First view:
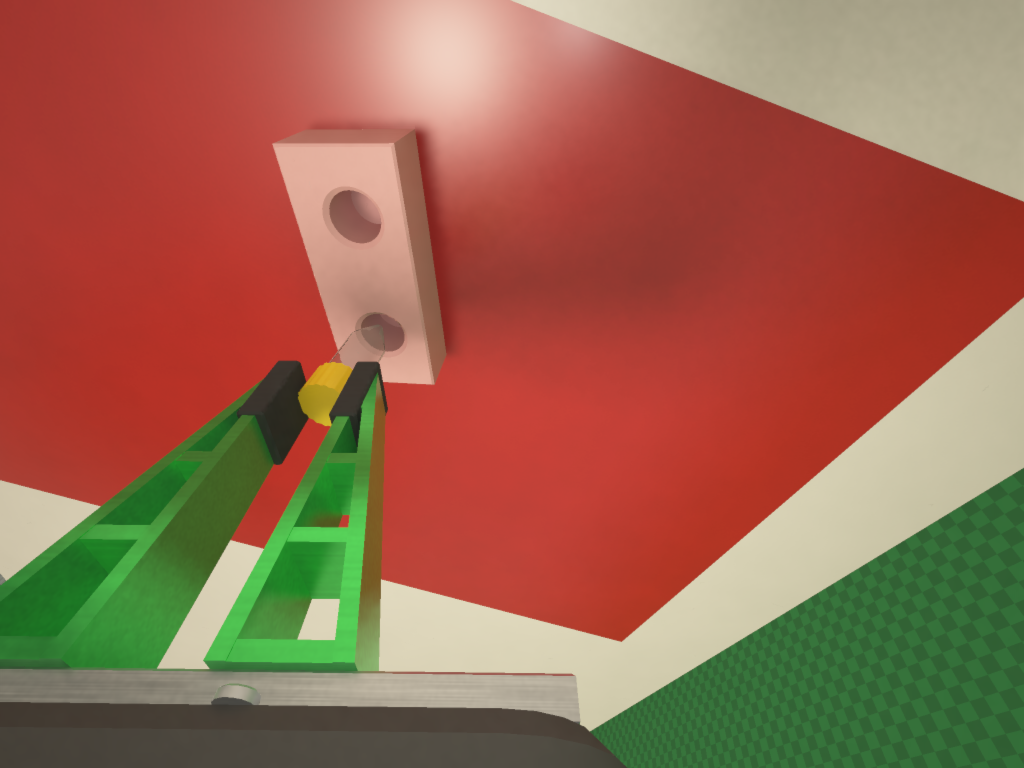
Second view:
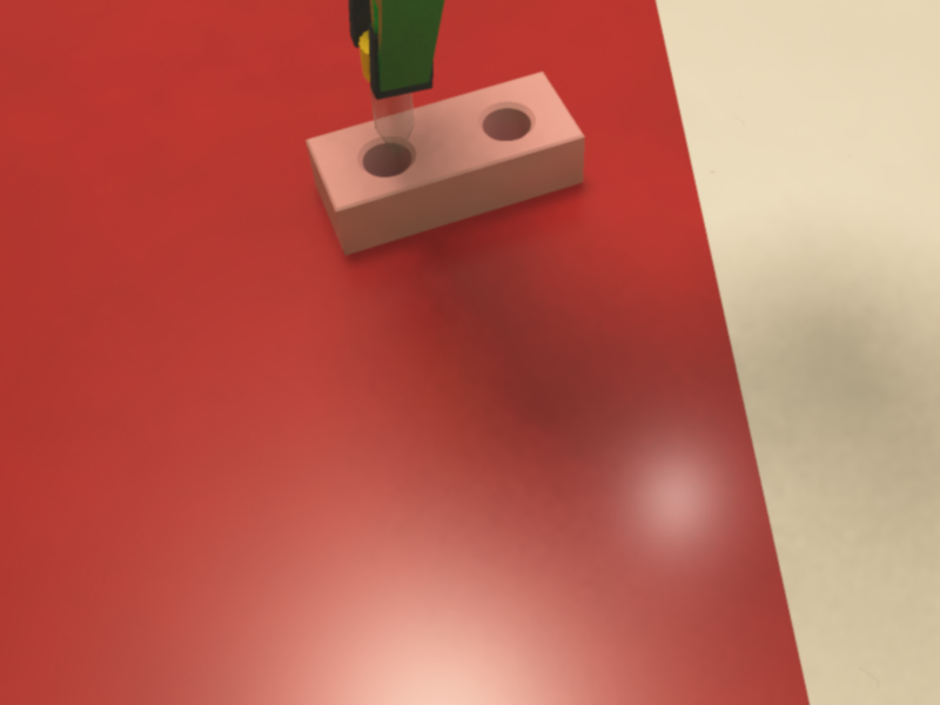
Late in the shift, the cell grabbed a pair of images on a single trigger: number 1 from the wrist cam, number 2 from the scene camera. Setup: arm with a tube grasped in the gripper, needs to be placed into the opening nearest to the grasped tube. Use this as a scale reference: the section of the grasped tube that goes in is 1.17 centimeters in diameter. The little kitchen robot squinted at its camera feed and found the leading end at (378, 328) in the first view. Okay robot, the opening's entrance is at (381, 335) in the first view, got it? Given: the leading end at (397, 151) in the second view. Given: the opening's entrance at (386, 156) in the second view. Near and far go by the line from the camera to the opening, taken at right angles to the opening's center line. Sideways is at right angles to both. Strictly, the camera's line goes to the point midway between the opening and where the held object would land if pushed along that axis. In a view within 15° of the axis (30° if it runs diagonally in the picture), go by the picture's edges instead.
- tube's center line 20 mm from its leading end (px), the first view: (355, 362)
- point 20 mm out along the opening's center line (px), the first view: (359, 371)
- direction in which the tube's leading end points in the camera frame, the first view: [0.12, -0.60, 0.79]
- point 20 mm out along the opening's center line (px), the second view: (379, 105)
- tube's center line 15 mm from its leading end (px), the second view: (393, 112)
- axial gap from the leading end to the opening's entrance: 1.1 mm
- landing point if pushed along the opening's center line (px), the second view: (397, 153)
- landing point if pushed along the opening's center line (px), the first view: (379, 326)

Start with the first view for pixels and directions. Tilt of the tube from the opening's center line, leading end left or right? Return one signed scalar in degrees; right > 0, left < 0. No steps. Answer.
1.0

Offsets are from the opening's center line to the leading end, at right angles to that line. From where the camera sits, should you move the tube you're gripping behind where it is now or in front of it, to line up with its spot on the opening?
Behind

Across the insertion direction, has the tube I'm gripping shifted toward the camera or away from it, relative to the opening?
It has shifted toward the camera.

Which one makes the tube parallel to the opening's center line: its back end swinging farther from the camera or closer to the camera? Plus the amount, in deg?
1.0° farther

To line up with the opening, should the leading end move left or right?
right
